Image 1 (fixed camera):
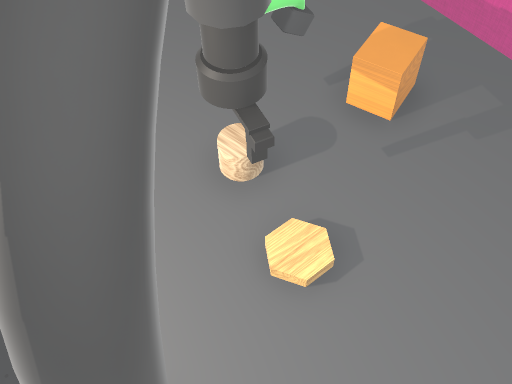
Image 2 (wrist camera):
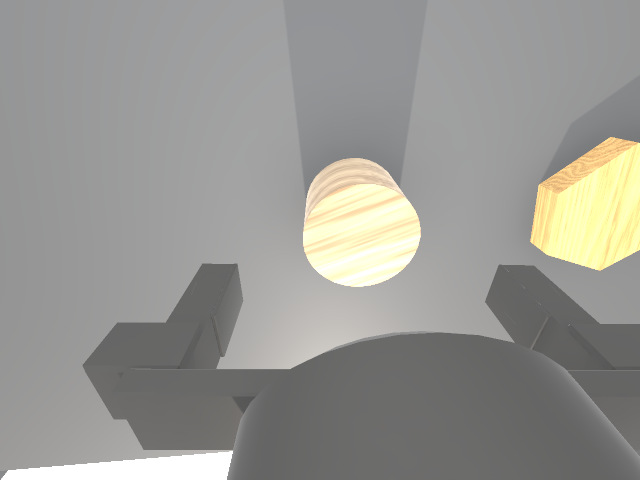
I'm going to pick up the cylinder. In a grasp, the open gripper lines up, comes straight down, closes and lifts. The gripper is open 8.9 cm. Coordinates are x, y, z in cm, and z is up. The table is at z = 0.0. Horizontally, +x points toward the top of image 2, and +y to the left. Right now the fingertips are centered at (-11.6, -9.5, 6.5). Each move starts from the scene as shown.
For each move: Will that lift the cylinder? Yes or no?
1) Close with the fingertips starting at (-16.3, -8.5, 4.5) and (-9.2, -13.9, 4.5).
No
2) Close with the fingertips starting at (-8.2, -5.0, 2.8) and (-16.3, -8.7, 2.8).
No
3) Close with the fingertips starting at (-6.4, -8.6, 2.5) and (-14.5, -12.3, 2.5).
Yes
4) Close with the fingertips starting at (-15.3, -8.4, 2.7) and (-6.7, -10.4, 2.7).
Yes
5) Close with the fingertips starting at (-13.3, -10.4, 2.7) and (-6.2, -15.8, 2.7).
No
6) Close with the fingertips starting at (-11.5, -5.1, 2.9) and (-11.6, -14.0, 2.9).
Yes
